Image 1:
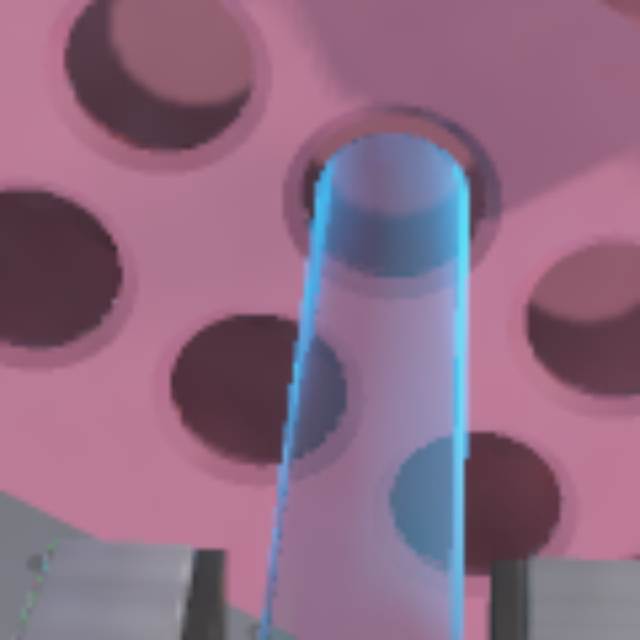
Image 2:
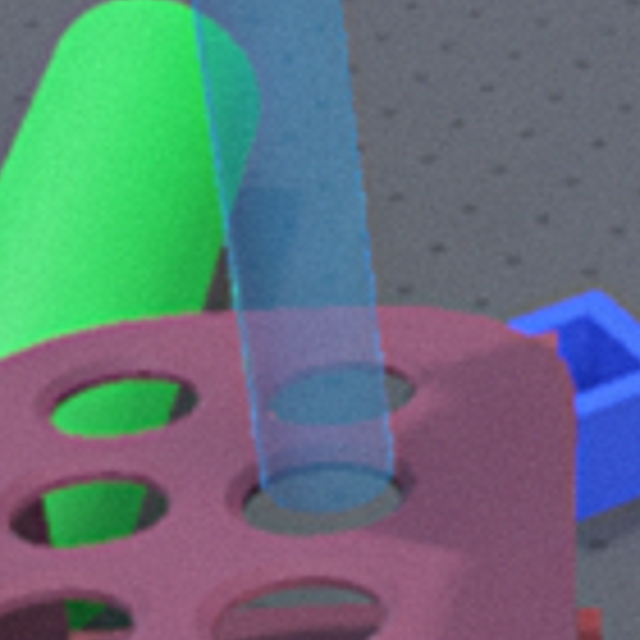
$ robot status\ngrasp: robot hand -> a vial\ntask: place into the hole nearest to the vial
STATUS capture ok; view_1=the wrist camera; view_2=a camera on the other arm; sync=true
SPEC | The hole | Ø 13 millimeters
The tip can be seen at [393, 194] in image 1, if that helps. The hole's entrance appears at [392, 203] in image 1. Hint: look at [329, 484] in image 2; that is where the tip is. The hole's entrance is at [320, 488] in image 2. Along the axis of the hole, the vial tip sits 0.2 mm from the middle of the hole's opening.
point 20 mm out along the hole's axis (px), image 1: [382, 345]
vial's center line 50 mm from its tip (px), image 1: [363, 614]
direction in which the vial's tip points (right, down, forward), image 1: [-0.03, -0.46, 0.89]
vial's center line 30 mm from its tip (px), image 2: [284, 135]
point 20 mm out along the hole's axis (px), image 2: [290, 262]
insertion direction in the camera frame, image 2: [0.03, 0.85, 0.53]
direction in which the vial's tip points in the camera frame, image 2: [0.03, 0.85, 0.53]
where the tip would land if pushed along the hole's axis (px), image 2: [329, 485]
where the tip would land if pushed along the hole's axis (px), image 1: [393, 193]

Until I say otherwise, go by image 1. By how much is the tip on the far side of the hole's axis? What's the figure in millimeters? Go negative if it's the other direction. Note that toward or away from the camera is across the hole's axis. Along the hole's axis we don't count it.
-1

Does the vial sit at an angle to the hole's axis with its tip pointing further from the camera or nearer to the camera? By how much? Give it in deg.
0°

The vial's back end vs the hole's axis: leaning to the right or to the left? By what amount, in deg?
0°

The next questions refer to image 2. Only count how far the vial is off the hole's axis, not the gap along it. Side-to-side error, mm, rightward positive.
1 mm

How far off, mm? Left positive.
-1 mm
